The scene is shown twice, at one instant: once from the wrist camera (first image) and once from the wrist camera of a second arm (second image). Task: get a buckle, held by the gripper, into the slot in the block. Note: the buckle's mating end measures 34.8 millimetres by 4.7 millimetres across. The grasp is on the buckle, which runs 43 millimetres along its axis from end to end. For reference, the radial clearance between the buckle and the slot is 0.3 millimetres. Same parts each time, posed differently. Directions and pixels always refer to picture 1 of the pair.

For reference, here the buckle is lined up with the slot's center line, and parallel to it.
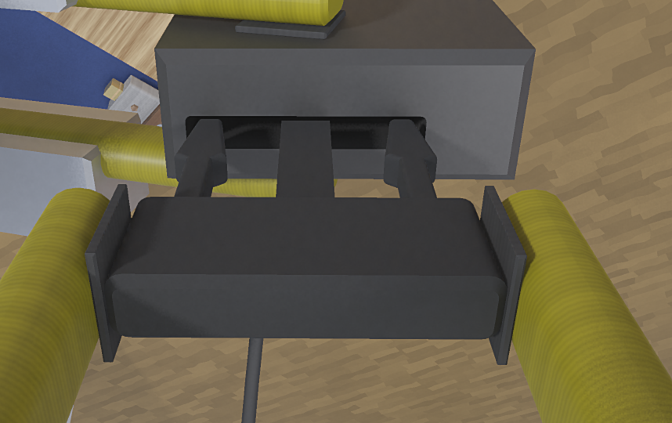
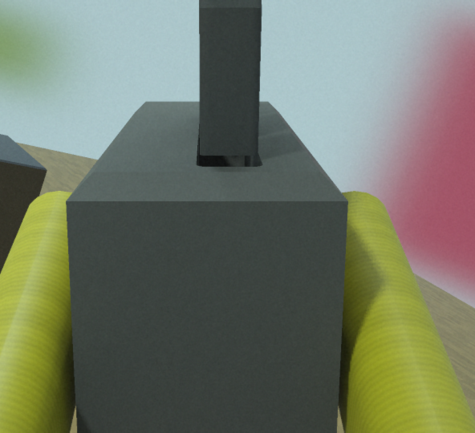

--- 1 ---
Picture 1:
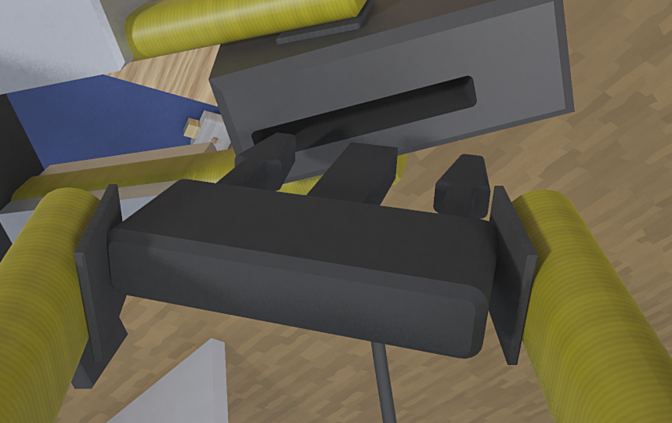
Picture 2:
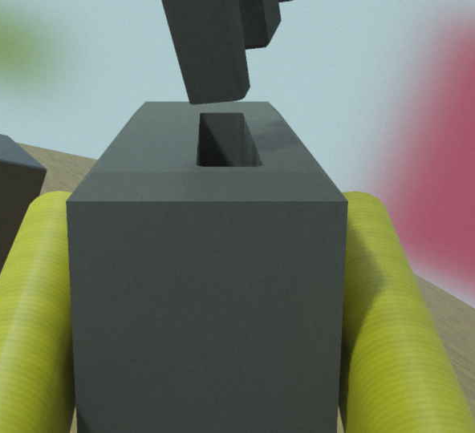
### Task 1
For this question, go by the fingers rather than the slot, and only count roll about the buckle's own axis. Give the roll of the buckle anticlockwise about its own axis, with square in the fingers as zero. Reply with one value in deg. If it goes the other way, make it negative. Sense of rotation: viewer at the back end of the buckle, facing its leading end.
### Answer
-1
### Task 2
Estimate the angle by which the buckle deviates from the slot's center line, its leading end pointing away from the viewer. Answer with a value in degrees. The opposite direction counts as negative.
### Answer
10
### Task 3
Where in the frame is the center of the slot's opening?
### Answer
(362, 119)
